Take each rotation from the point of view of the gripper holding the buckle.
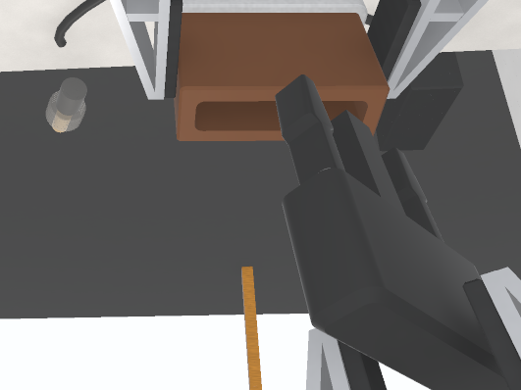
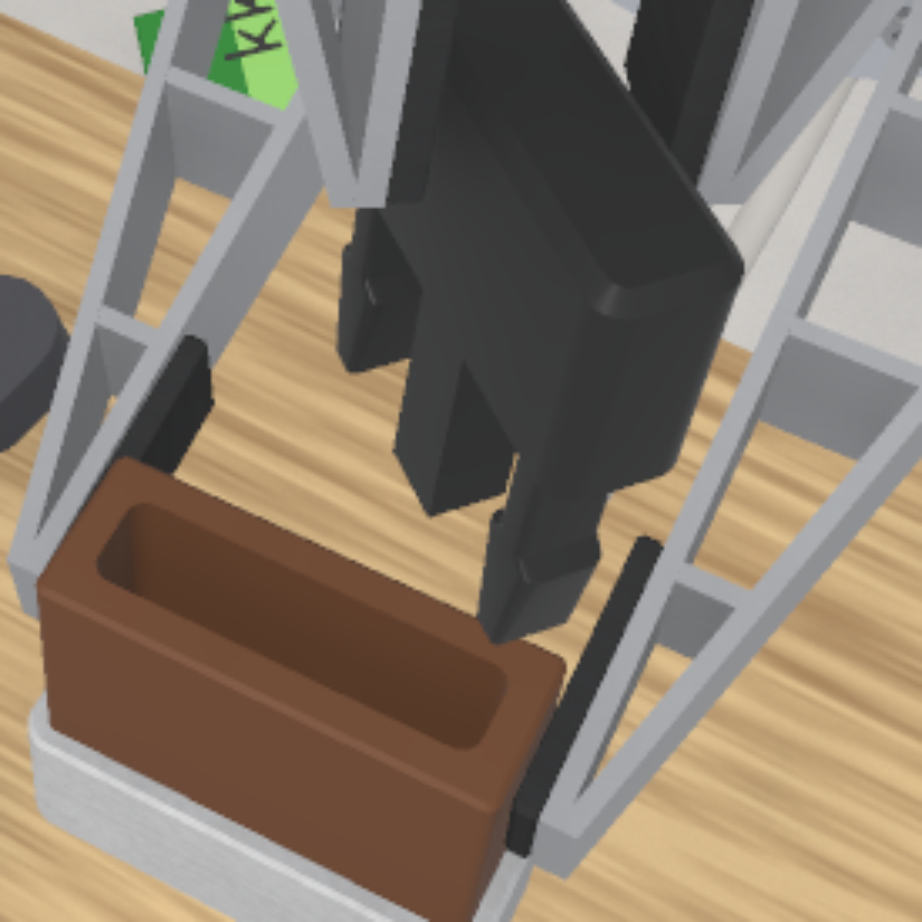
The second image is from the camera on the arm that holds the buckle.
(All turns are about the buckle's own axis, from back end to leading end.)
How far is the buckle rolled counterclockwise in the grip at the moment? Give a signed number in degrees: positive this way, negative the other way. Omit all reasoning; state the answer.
19
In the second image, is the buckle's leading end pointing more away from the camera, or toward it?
away
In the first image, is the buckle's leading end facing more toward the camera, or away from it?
away
